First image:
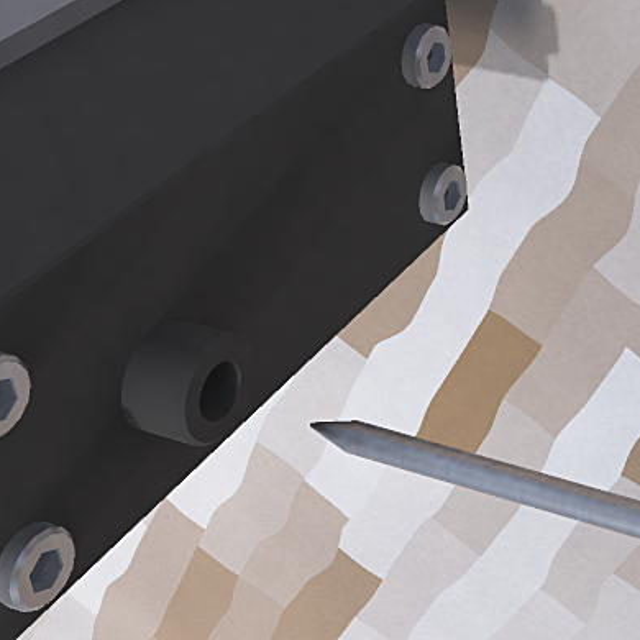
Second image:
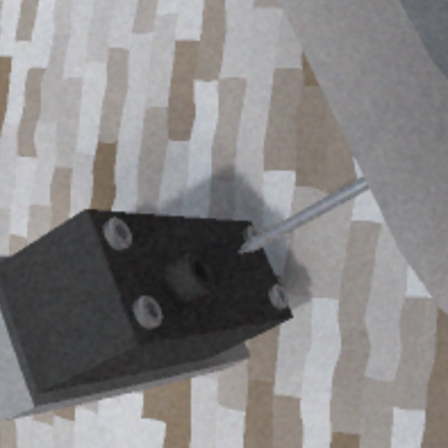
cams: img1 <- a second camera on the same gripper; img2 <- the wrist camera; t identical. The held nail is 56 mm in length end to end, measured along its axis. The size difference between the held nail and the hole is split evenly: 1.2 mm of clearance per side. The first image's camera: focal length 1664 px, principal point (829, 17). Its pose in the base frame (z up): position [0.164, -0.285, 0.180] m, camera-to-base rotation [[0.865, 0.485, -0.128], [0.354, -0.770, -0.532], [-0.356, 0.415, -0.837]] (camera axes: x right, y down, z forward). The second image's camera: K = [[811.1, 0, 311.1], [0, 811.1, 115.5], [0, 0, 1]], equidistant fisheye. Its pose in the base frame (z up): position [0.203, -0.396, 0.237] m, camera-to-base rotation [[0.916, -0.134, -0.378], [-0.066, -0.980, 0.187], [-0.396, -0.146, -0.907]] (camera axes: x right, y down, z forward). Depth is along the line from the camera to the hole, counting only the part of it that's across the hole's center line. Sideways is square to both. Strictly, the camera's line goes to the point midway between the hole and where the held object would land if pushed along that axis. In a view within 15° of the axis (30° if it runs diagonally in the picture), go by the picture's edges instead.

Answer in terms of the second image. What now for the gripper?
It's lined up and straight, so guide it straight in.
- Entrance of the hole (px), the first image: (220, 391)
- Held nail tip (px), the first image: (311, 424)
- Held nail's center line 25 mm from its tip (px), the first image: (599, 508)
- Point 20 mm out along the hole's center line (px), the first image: (438, 452)
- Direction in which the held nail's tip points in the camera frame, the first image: [-0.93, -0.16, 0.32]
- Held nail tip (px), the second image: (237, 253)
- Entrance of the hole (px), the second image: (202, 271)
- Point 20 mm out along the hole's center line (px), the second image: (285, 226)
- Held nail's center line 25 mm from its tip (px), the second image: (347, 193)
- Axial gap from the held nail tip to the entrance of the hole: 9 mm
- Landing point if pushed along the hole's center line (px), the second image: (201, 272)
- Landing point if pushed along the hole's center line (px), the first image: (216, 397)
